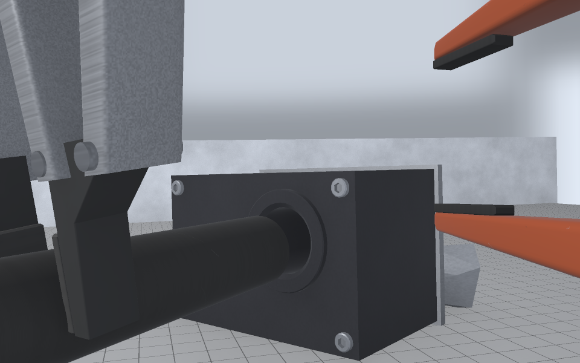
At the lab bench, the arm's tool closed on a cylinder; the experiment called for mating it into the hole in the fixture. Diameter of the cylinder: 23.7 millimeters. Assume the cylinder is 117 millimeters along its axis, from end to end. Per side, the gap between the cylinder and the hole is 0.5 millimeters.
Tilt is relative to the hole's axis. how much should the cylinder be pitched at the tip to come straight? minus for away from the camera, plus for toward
+13°

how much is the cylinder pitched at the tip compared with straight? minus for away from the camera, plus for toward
-13°

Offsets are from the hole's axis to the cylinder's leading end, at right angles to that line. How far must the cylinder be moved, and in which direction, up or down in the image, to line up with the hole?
1.5 mm up

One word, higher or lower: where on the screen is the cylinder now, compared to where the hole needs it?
lower

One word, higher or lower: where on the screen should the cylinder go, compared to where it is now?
higher

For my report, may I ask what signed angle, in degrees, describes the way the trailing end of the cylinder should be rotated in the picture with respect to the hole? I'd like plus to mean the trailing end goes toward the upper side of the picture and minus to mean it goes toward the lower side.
+3°

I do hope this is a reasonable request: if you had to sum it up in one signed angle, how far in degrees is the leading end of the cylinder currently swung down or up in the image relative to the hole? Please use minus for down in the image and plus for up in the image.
+3°
